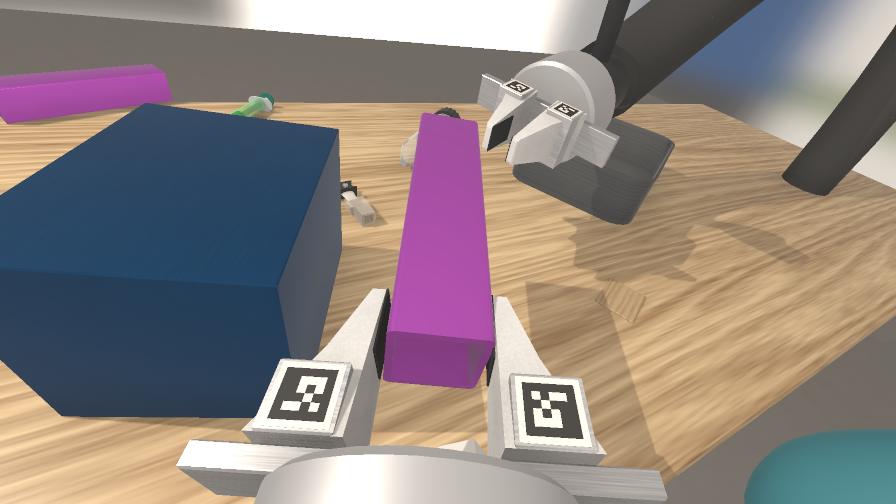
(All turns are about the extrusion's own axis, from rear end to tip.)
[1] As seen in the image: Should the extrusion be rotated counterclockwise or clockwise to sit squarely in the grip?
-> Counterclockwise
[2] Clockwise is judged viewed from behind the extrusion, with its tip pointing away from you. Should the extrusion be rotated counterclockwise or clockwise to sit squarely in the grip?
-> Counterclockwise
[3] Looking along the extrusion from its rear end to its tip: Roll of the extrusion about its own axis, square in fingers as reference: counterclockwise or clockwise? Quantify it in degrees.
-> Clockwise, 8°
